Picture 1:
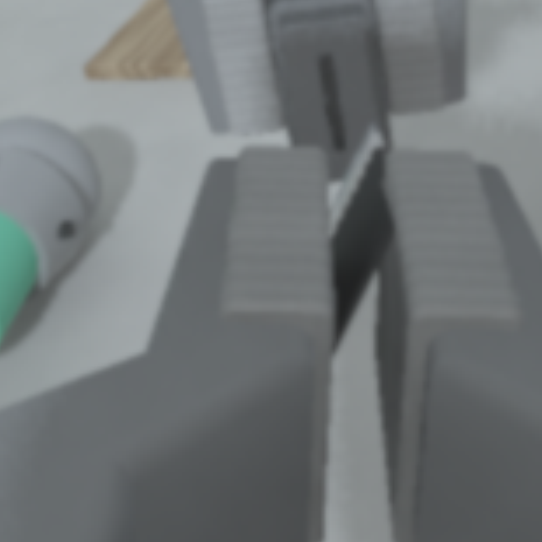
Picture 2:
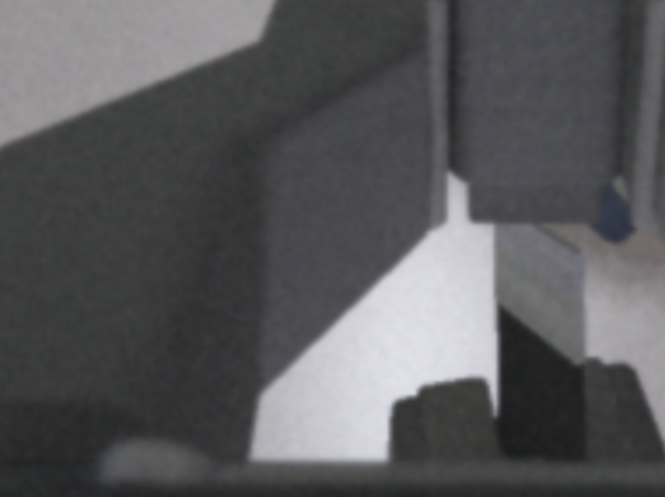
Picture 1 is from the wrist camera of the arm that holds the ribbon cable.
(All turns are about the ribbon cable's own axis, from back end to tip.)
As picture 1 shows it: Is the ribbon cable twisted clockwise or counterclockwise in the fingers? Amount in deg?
24° clockwise
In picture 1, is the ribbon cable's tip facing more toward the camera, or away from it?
Away
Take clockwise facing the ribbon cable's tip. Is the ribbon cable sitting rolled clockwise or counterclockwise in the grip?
Counterclockwise
